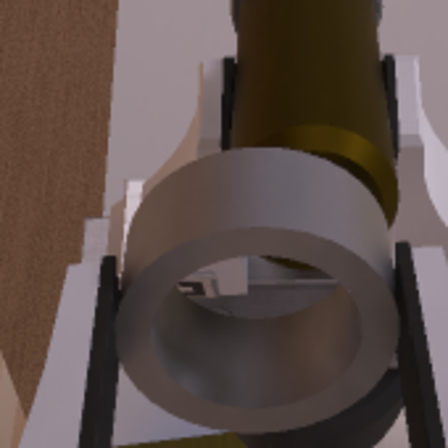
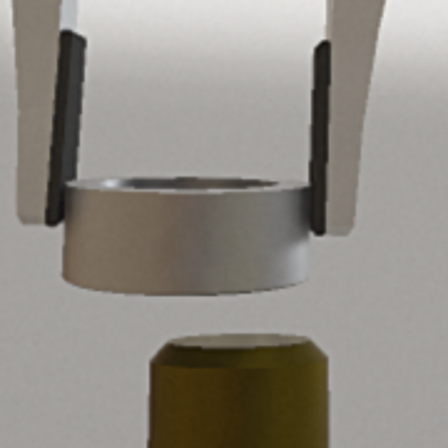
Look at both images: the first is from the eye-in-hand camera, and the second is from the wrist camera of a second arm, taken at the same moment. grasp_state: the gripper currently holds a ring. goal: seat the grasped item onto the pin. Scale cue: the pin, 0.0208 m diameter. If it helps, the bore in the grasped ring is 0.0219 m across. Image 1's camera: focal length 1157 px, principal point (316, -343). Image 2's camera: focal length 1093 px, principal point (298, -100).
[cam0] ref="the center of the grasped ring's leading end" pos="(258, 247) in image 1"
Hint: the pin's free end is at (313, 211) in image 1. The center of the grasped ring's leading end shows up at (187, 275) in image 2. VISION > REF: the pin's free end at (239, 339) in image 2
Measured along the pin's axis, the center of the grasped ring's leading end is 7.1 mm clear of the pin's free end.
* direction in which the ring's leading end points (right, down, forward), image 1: [-0.04, -0.36, 0.93]
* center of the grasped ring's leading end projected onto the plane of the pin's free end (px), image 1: (259, 202)
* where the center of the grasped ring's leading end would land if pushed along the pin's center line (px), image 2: (186, 339)
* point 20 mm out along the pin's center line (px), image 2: (240, 164)
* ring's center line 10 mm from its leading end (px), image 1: (257, 327)
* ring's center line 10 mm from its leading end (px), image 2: (189, 189)
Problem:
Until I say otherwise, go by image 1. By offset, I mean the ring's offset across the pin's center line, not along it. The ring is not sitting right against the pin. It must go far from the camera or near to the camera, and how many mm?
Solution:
Far from the camera, by 1.3 mm.
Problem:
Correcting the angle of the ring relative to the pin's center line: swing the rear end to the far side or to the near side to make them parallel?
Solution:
near side
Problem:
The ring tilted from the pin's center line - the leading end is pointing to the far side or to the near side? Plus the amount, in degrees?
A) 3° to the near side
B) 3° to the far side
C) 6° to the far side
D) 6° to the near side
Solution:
D
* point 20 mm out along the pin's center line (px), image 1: (317, 352)
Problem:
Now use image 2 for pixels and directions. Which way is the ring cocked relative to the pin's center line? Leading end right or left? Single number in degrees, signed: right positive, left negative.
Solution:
-1
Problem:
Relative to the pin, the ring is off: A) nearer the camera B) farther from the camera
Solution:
B
